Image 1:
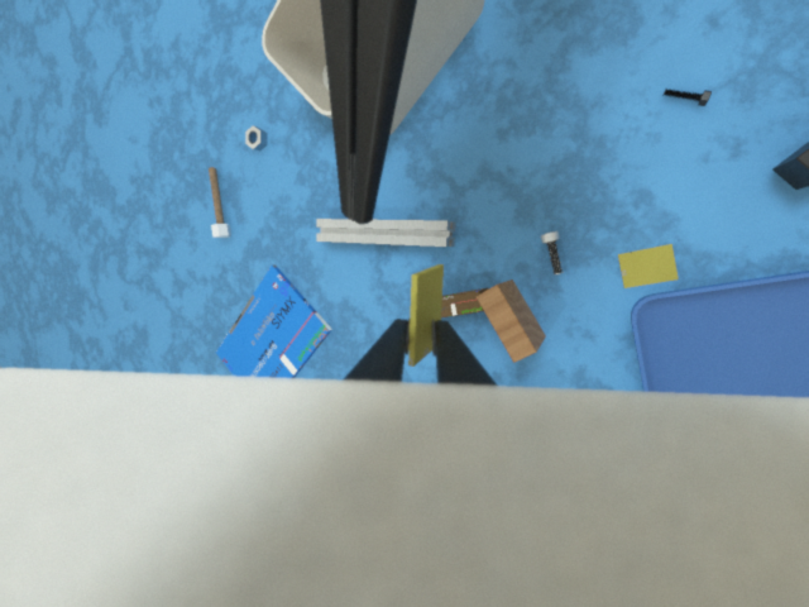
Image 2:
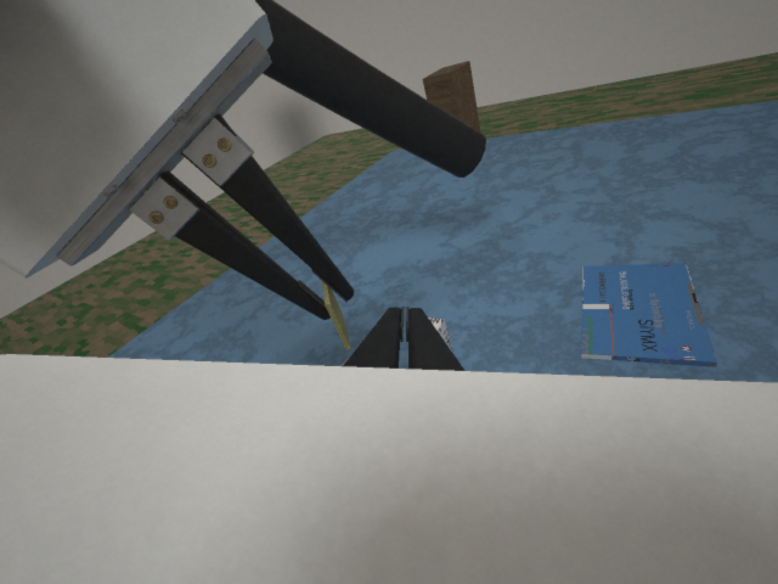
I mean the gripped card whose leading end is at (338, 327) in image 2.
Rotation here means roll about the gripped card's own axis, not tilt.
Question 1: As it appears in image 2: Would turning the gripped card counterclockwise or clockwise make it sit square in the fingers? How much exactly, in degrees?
Counterclockwise, 23°
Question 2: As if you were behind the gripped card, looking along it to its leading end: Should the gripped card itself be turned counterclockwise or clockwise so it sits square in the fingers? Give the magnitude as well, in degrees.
Clockwise, 23°
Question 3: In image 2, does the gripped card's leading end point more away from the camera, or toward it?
Toward
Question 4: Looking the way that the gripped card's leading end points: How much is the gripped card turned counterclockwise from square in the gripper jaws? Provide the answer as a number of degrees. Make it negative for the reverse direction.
23
